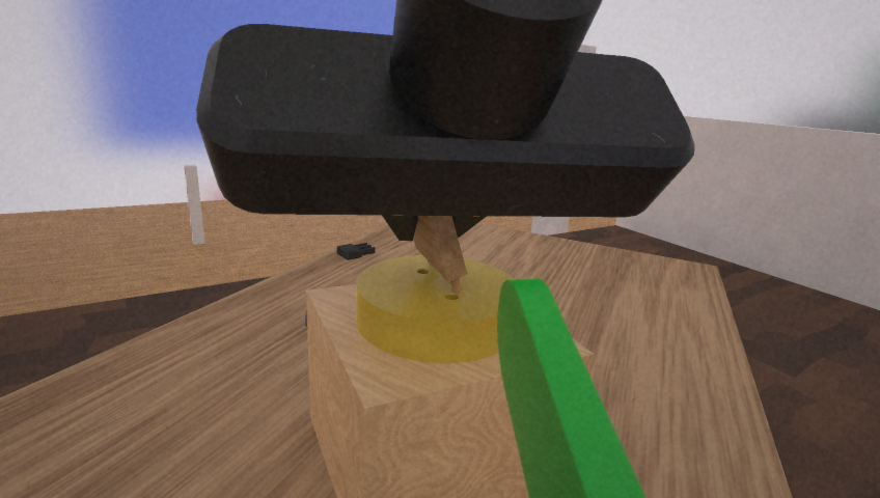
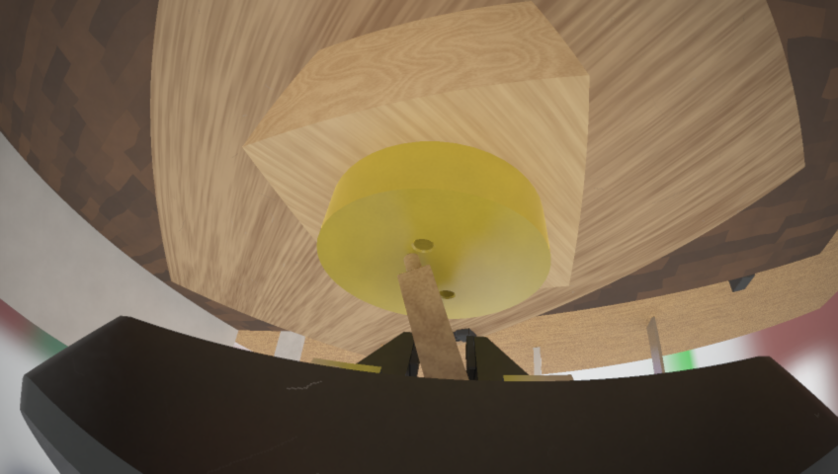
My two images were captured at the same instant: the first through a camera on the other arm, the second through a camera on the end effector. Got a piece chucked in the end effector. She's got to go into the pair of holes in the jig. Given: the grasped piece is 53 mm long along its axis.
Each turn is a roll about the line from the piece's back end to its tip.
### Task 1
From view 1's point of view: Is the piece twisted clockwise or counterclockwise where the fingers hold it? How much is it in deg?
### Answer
10° counterclockwise
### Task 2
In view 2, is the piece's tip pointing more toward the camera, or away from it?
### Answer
Away
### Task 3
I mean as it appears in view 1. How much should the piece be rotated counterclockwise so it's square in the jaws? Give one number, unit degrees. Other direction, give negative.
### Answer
-10
